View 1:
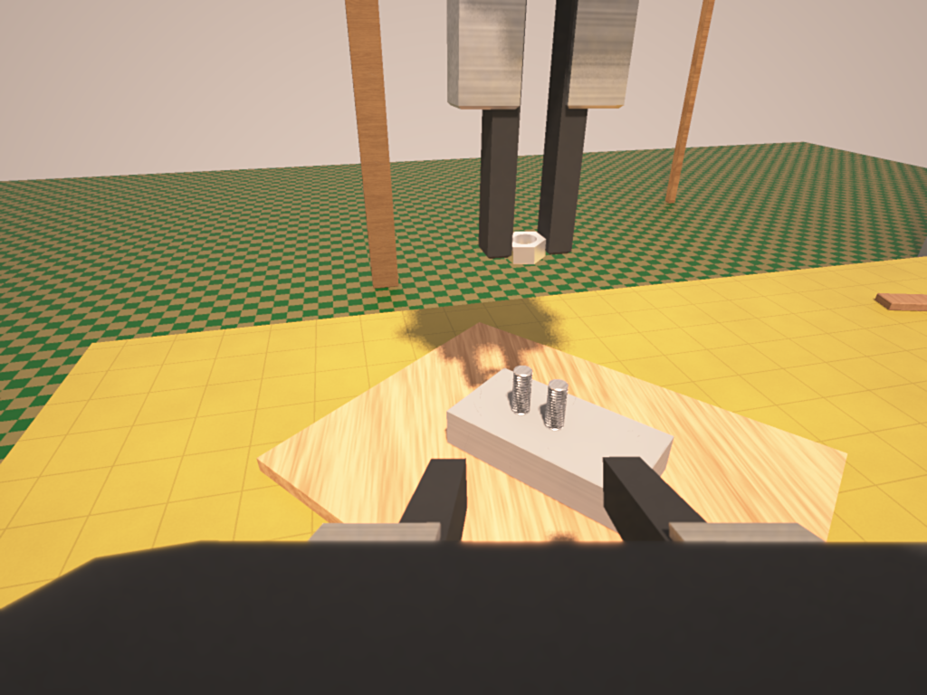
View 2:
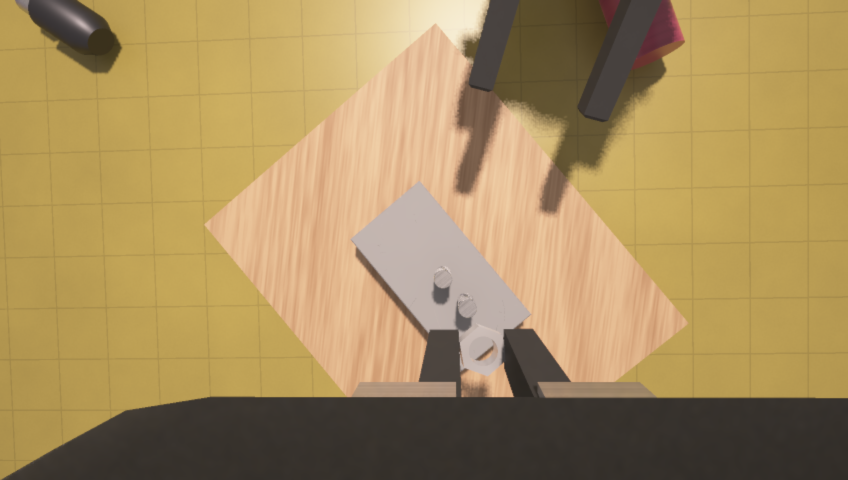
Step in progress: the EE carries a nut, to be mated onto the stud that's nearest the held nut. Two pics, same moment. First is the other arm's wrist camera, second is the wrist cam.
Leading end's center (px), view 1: [524, 256]
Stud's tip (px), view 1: [523, 370]
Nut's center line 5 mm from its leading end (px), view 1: [524, 243]
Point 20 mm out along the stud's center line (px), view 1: [525, 326]
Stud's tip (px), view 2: [467, 308]
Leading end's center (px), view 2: [479, 346]
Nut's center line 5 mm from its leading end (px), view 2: [482, 350]
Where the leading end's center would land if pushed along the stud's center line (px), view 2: [470, 315]
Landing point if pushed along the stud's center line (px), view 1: [518, 366]
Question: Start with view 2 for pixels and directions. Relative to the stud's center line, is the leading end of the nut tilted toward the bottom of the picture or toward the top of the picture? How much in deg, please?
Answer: Down, 5 degrees
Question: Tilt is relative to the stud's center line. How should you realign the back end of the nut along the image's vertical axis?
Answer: Tilt it down
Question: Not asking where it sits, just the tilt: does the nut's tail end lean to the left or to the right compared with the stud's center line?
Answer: Right
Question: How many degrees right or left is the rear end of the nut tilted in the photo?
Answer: 4° right.
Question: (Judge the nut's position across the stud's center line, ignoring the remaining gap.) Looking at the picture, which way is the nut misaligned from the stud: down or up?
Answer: Down
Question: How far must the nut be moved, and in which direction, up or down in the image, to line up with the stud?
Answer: 2.9 mm up
